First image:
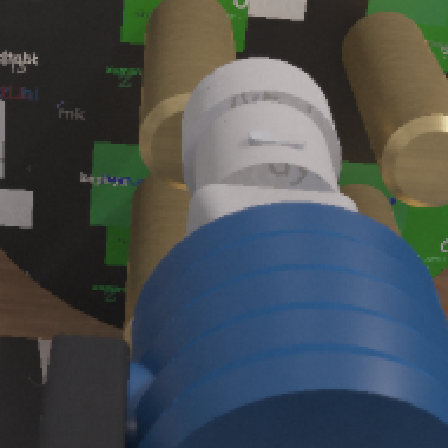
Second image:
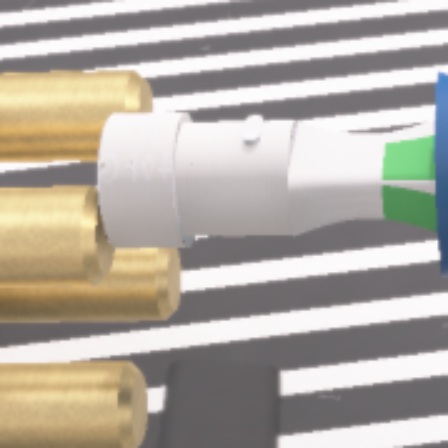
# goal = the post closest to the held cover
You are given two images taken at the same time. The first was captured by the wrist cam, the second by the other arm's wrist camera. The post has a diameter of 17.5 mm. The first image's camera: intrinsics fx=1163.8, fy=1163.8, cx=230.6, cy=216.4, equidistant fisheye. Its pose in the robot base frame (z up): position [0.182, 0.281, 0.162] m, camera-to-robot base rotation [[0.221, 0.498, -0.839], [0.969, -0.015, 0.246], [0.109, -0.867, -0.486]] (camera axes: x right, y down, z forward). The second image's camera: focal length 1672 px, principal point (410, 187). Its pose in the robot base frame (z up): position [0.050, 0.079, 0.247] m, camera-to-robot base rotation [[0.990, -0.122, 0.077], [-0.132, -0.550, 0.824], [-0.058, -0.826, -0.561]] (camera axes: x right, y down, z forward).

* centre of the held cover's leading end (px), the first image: (256, 126)
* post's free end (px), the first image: (192, 147)
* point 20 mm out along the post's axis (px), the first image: (194, 208)
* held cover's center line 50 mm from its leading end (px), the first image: (282, 301)
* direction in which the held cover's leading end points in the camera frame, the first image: [-0.04, -0.49, 0.87]
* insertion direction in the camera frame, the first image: [-0.04, -0.49, 0.87]
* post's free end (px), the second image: (105, 236)
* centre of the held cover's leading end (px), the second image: (114, 181)
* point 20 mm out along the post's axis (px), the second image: (219, 233)
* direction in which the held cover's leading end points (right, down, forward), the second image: [-1.00, 0.02, 0.07]
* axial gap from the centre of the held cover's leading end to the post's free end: 0.5 mm
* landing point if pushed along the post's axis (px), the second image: (111, 181)
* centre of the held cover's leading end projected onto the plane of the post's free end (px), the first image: (256, 125)
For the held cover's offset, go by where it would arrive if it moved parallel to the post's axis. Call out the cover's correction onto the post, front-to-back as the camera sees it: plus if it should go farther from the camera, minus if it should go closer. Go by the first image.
+3.0 mm
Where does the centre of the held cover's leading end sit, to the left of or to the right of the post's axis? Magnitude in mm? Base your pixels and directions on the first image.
right, 10.4 mm
